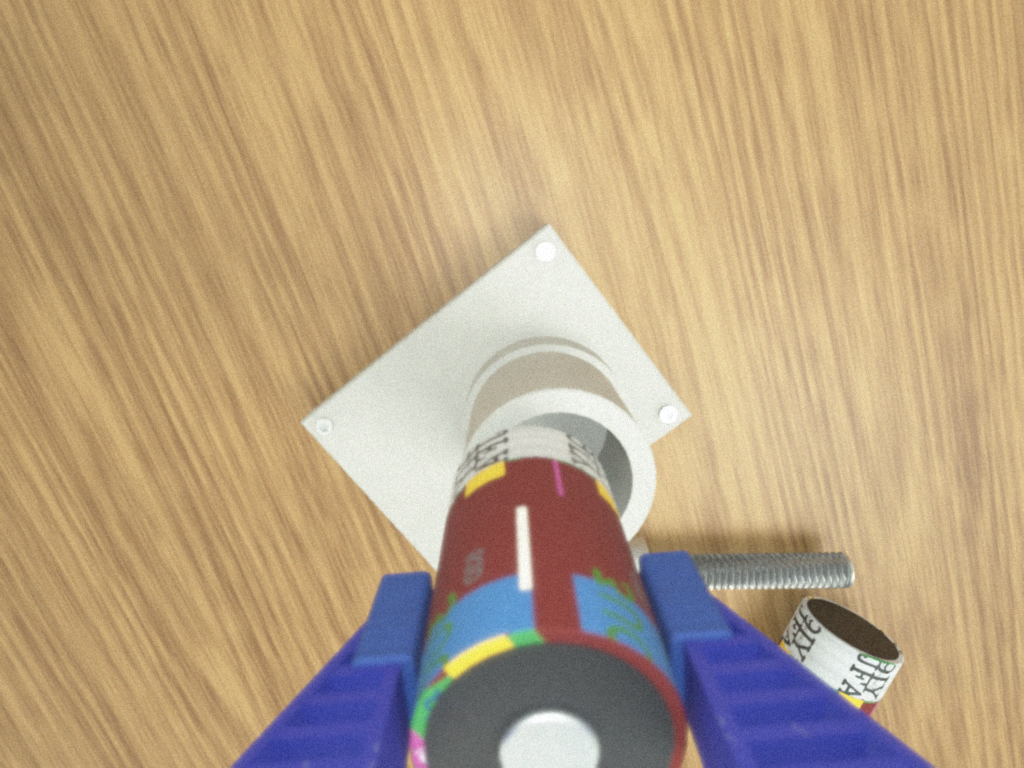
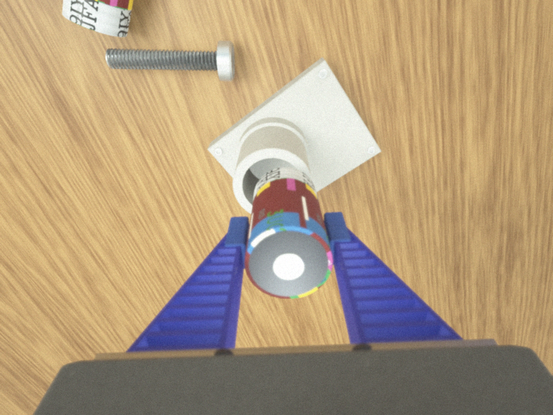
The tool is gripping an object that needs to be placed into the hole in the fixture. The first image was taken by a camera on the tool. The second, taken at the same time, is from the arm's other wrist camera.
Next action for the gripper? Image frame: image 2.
Swing the object's back end 3.5° farther from the camera, pivoting on its tip. Shift the object 6.7 mm left and 1.2 mm closer to the camera. Then slide it straight in.
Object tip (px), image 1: (529, 499)
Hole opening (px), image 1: (558, 483)
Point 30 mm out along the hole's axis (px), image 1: (571, 551)
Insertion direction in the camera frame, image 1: [-0.01, -0.25, 0.97]
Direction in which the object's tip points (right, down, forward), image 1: [-0.01, -0.31, 0.95]
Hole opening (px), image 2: (272, 186)
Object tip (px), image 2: (285, 196)
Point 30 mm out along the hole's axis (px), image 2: (271, 214)
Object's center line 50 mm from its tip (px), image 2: (287, 248)
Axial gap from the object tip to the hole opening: 9.9 mm
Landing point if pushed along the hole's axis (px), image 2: (284, 188)
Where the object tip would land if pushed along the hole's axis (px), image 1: (528, 480)

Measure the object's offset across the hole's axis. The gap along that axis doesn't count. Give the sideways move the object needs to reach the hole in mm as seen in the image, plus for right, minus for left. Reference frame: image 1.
+6.6 mm
